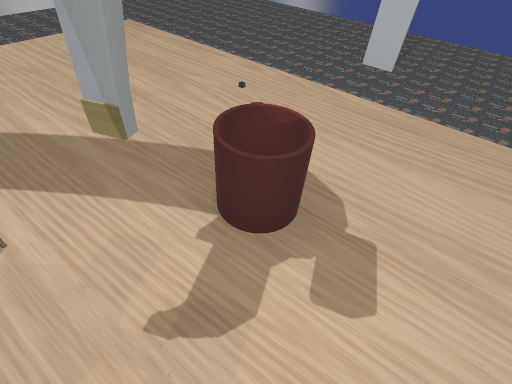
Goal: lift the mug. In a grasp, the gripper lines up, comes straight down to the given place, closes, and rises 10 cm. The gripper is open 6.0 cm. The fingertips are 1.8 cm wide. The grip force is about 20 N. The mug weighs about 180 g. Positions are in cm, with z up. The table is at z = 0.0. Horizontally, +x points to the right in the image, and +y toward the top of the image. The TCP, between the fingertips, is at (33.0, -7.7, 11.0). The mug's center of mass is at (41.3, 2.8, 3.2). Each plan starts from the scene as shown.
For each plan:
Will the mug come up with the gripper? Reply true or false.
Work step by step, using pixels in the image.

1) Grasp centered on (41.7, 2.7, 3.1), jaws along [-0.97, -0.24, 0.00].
Open fingertips: (229, 175) and (298, 167)
Their height above the table: 3.1 cm
Way in: a finger hits the mug at (304, 117).
Answer: false

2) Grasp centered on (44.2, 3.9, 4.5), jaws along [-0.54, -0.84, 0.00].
Open fingertips: (277, 168) and (310, 134)
Their height above the table: 4.5 cm
Way in: clear.
The fingers overlap it by 3.0 cm from their tips.
Width at the pads: 1.2 cm
Once gripped, the pads press on it about 5° from head-on.
Weight: about 180 g
Center of mass: (259, 169), 3.2 cm horizontally from the middle of where it's gripped
The pads can hold that.
Answer: true

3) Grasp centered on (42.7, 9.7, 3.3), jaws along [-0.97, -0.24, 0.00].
Open fingertips: (243, 127) and (300, 123)
Their height above the table: 3.3 cm
Way in: clear.
The fingers overlap it by 3.1 cm from their tips.
They meet a corner or a slope.
That's too steep for friction to hold.
Answer: false
